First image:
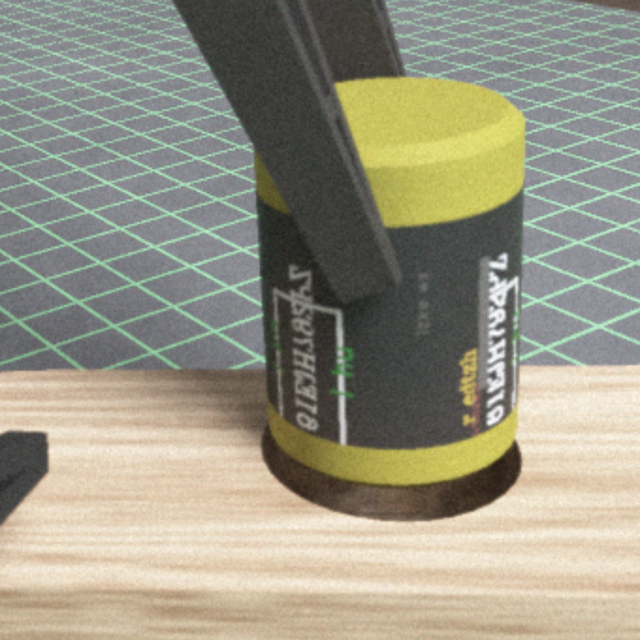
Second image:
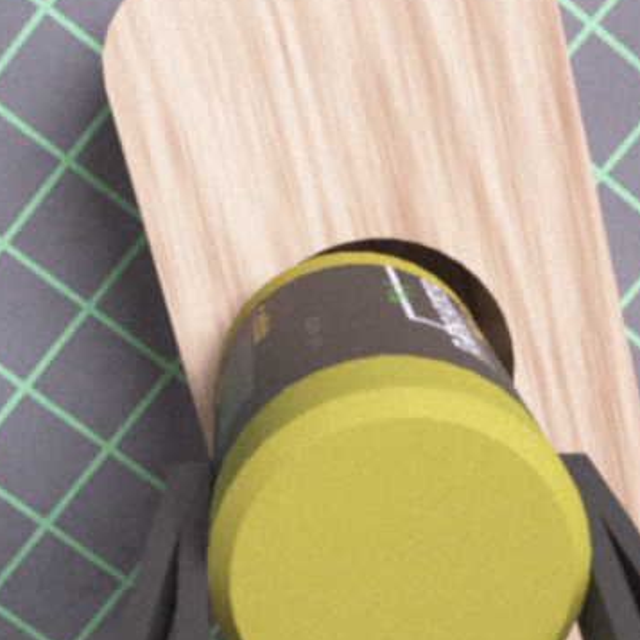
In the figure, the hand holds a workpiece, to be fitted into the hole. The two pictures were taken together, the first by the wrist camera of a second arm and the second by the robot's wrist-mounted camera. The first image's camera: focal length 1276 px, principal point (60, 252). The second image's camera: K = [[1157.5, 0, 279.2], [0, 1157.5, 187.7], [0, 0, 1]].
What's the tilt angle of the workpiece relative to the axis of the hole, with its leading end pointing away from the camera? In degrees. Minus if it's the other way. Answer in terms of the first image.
0
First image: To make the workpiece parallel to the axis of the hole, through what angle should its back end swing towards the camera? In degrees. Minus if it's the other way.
0
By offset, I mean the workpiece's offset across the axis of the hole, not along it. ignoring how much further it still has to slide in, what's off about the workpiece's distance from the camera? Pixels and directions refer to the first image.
it's too far
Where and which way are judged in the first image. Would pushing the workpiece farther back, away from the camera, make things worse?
Yes
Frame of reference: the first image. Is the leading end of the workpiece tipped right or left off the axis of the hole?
right
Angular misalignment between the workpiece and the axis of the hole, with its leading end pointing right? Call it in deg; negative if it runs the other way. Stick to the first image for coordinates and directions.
2
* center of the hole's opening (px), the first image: (388, 447)
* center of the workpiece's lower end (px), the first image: (390, 430)
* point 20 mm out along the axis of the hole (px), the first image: (391, 323)
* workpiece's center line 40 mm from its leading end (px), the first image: (386, 171)
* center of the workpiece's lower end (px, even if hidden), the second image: (350, 377)
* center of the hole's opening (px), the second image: (377, 373)
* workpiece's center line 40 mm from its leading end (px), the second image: (390, 530)
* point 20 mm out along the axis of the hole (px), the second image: (399, 431)
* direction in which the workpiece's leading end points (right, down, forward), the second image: [-0.04, -0.21, 0.98]
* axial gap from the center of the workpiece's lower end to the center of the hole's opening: 1 mm
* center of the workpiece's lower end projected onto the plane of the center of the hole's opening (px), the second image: (349, 375)
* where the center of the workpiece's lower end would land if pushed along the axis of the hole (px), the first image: (390, 434)
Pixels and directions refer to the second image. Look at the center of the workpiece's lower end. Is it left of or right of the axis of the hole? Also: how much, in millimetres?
left, 4 mm
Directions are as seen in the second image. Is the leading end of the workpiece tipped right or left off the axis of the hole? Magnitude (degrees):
right, 1 degree
